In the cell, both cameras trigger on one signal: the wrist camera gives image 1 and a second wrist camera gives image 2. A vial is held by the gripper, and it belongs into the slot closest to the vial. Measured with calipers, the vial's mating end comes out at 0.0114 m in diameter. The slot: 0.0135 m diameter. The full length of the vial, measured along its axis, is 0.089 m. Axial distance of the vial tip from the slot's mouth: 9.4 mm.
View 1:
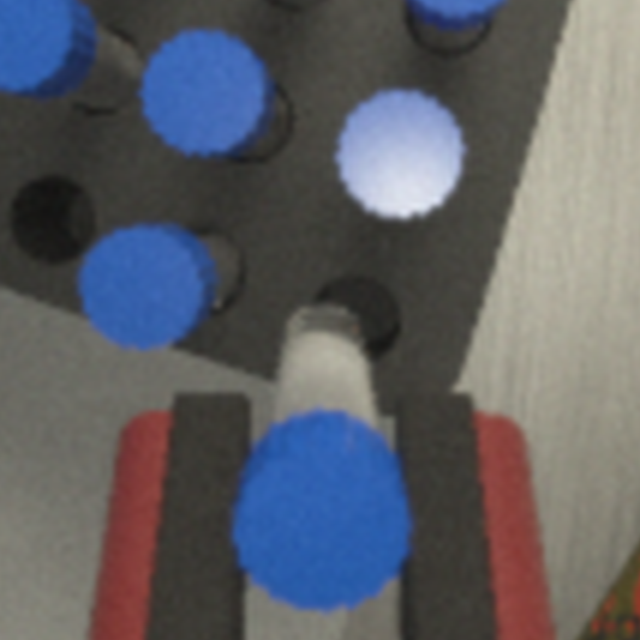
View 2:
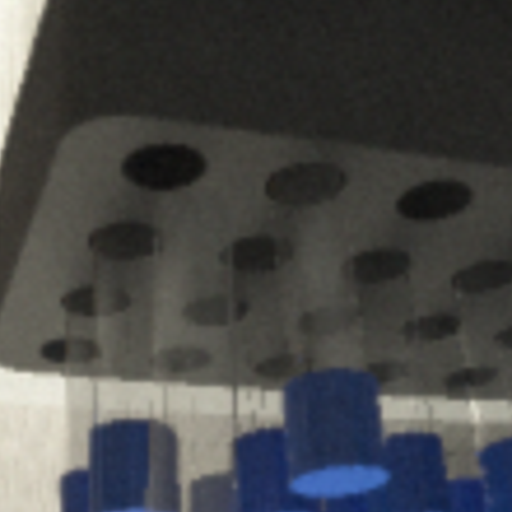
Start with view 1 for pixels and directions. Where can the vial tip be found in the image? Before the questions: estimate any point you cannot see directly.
(323, 342)
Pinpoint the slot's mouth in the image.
(355, 320)
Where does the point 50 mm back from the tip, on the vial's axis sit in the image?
(322, 423)
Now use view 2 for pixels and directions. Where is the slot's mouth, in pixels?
(164, 167)
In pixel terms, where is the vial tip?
(193, 210)
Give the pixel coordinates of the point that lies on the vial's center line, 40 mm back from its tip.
(192, 459)
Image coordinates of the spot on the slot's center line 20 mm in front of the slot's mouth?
(169, 282)
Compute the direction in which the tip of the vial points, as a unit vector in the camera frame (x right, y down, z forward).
[0.00, -0.80, 0.60]
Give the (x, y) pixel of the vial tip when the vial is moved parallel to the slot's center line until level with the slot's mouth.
(190, 157)
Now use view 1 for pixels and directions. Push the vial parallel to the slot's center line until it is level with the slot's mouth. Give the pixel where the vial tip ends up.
(327, 336)
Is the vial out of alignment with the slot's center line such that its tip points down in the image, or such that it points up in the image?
Up
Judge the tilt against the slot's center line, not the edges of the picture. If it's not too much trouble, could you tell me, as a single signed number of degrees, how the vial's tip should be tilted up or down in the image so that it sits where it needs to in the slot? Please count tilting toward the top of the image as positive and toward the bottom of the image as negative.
-5°
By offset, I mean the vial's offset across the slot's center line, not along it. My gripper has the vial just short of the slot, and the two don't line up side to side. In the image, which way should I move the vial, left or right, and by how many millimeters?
Right, 4.1 mm
